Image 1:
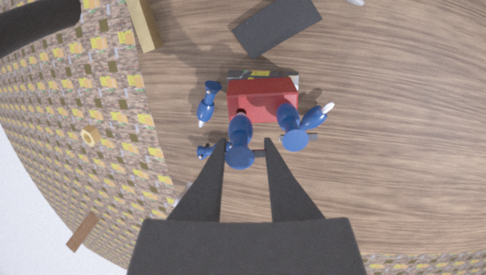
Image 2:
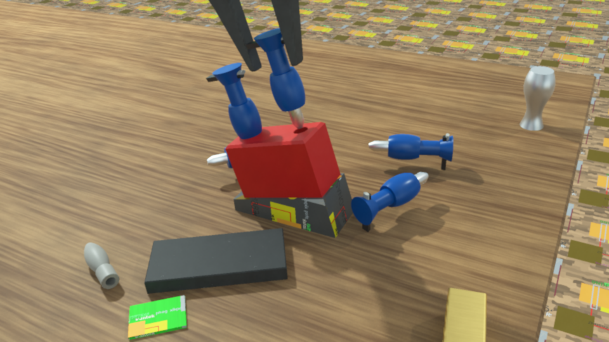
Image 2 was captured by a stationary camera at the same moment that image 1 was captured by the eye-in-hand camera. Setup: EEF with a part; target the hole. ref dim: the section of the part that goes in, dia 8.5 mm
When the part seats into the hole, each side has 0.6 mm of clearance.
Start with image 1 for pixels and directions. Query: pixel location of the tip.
(241, 114)
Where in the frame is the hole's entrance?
(241, 113)
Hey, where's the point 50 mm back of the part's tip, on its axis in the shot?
(240, 146)
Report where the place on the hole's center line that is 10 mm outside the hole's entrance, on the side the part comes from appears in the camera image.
(240, 118)
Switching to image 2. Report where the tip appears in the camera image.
(300, 127)
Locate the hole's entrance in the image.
(300, 130)
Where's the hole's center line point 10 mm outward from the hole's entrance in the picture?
(296, 116)
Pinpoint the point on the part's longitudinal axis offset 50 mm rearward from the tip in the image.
(276, 55)
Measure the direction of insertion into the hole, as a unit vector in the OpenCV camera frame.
[0.29, 0.87, 0.41]
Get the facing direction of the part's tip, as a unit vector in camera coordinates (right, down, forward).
[0.29, 0.86, 0.42]
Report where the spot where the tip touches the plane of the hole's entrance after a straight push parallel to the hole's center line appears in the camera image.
(300, 129)
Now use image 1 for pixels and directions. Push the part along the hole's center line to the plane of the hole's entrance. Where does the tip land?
(241, 113)
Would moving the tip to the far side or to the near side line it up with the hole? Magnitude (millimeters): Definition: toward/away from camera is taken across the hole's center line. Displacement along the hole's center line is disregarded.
near side, 0.3 mm
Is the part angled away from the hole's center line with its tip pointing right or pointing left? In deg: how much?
0°
